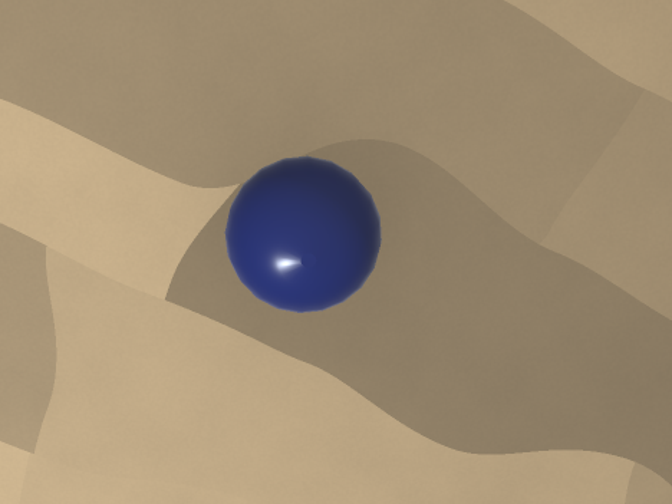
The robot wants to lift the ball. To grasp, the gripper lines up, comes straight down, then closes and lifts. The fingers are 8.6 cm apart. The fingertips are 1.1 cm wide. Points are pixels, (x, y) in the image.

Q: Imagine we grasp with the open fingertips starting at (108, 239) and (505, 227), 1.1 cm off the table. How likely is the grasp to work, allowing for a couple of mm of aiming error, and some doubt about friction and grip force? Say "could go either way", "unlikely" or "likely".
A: likely
